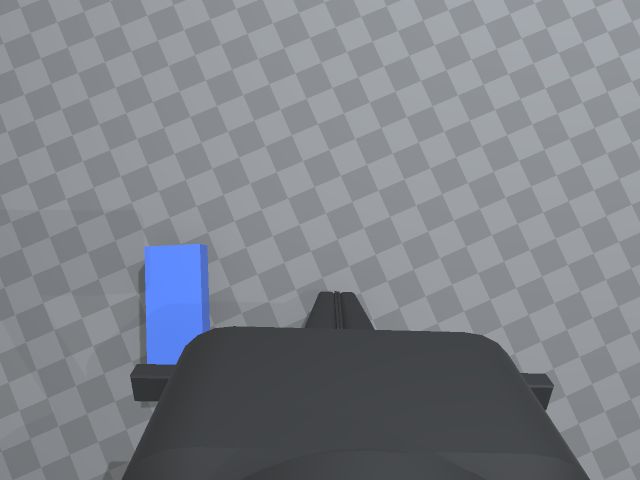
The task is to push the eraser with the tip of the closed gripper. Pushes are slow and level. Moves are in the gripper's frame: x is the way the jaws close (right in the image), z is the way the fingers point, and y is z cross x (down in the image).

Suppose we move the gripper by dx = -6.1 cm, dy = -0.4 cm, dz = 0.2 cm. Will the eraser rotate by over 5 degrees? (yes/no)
yes

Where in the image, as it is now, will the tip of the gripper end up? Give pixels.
(185, 289)

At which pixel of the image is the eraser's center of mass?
(178, 313)
